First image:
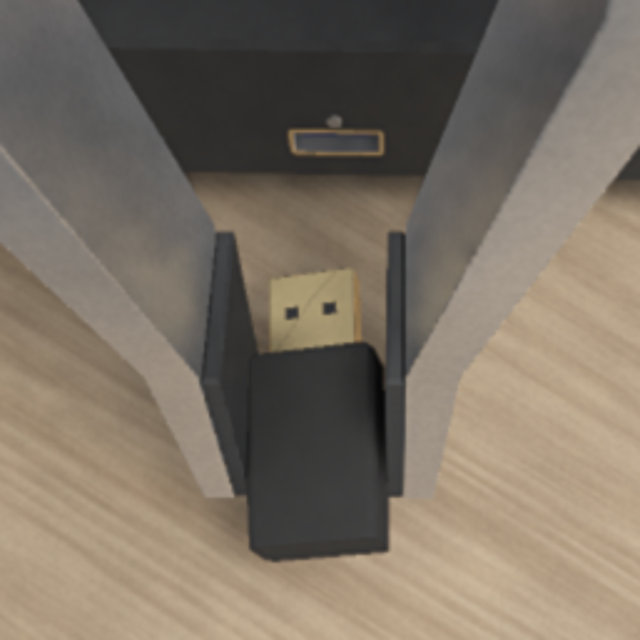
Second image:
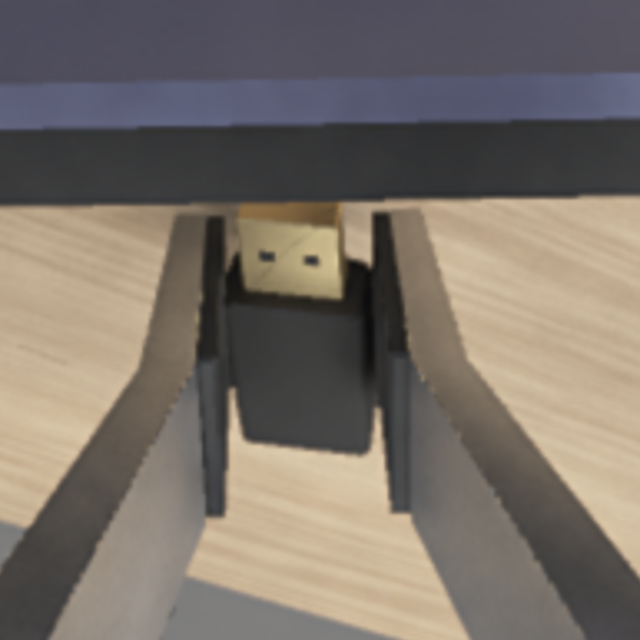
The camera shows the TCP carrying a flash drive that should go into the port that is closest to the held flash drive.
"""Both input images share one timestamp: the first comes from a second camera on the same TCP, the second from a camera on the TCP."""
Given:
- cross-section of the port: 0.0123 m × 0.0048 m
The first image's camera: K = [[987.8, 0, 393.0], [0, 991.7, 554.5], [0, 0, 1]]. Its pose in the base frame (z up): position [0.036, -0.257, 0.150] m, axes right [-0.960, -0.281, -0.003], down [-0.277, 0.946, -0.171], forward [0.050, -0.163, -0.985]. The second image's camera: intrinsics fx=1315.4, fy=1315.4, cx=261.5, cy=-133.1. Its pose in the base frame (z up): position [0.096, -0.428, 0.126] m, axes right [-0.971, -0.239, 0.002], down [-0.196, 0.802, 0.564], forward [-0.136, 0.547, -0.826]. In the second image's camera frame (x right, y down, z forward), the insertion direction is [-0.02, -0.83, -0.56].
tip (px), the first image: (314, 280)
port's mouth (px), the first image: (336, 142)
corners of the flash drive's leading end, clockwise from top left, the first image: (268, 278), (352, 266), (360, 282), (278, 293)
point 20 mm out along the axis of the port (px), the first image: (332, 273)
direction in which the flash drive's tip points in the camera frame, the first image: [-0.04, -0.97, 0.23]
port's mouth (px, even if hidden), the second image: (308, 62)
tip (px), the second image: (289, 209)
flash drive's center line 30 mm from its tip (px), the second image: (305, 377)
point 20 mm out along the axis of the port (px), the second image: (308, 189)
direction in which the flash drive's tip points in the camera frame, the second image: [-0.08, -0.85, -0.51]
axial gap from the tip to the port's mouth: 21.8 mm
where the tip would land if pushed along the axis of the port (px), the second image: (286, 72)
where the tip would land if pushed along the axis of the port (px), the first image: (319, 136)
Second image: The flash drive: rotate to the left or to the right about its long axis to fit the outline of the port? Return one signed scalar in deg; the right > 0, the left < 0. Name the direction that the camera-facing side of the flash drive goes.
+11
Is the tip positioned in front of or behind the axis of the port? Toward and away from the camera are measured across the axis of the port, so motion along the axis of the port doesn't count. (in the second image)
in front
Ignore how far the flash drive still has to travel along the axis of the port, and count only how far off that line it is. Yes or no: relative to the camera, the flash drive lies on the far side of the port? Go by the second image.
No
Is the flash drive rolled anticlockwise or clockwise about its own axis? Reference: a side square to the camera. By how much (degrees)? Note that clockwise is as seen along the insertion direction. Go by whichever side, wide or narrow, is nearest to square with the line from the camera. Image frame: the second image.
anticlockwise, 14°
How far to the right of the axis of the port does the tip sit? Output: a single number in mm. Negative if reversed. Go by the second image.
-2.3
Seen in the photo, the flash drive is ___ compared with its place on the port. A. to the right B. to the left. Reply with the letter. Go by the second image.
B
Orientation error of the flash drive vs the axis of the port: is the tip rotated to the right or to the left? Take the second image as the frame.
left
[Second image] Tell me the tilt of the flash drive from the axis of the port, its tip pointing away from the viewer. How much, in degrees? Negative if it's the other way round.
+3
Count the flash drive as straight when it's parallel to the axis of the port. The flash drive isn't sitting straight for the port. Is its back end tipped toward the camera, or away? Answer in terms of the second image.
Toward
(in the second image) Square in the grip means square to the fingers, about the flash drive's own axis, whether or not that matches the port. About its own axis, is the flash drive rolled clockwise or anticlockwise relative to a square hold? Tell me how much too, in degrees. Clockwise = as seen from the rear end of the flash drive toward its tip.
anticlockwise, 11°
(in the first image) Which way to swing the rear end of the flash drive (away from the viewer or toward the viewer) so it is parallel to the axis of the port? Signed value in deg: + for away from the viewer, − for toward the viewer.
+4
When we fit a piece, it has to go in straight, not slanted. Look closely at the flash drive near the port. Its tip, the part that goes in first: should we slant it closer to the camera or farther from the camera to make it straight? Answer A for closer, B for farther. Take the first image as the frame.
A
